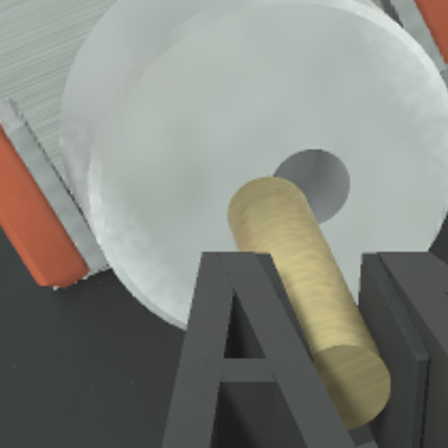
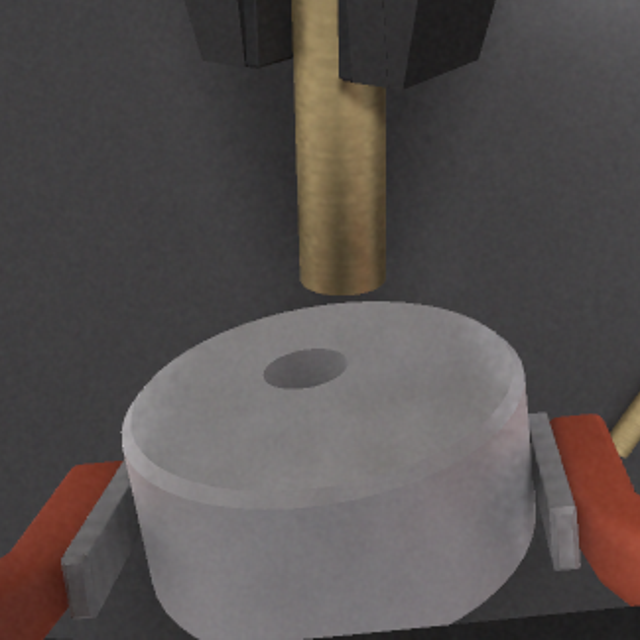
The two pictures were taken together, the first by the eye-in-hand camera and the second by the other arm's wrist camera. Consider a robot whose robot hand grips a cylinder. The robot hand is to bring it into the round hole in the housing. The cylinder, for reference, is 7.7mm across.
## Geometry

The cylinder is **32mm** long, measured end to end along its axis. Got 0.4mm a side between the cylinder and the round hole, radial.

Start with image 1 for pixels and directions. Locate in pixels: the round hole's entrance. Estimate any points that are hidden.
[309, 187]

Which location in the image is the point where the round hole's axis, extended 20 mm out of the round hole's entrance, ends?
[379, 273]

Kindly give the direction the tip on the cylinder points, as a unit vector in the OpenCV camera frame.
[0.00, -0.29, 0.96]

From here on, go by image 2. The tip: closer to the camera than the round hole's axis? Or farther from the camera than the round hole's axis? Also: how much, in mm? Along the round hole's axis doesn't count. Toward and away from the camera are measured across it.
Closer, 7.2 mm

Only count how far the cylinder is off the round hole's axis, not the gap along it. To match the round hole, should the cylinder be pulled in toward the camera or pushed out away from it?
Pushed out

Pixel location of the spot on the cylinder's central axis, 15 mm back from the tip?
[340, 116]

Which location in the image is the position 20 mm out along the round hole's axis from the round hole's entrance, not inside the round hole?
[276, 176]

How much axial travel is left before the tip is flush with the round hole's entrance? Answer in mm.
11.8 mm

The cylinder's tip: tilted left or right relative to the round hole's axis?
Left

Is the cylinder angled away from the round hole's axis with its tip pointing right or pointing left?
Left

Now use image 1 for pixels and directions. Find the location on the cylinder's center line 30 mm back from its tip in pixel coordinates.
[337, 377]

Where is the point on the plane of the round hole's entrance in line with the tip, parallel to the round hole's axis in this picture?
[232, 165]

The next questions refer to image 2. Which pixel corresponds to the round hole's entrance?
[305, 368]

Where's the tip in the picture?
[343, 277]

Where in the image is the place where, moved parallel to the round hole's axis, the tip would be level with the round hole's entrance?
[359, 394]

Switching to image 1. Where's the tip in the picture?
[267, 213]

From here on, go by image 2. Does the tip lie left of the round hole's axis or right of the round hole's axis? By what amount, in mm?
Right, 4.7 mm

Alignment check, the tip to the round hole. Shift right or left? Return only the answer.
Left

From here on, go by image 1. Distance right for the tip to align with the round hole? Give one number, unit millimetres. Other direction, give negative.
8.1

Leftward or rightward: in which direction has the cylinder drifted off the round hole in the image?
Leftward
